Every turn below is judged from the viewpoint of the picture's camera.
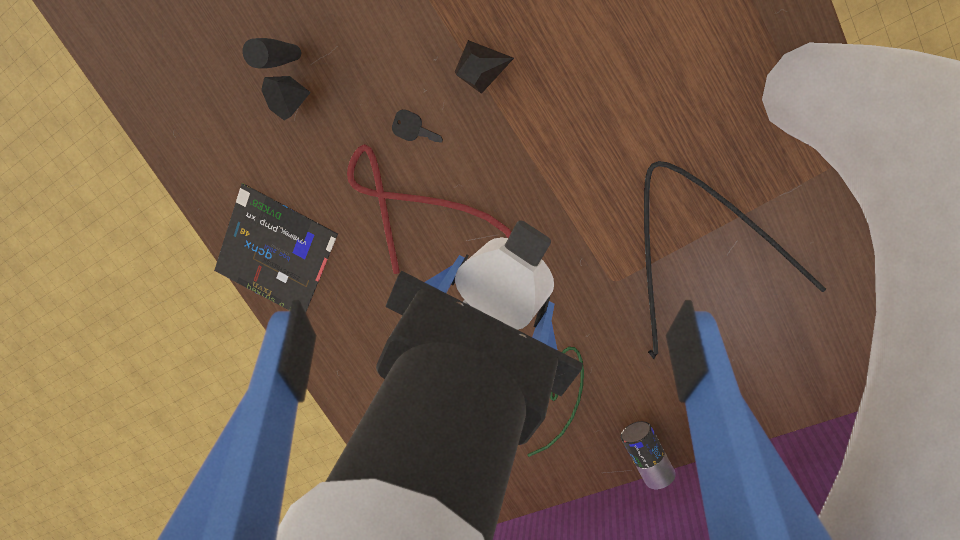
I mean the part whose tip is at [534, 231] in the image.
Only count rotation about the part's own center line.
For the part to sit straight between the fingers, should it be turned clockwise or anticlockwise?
anticlockwise
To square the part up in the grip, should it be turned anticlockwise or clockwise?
anticlockwise
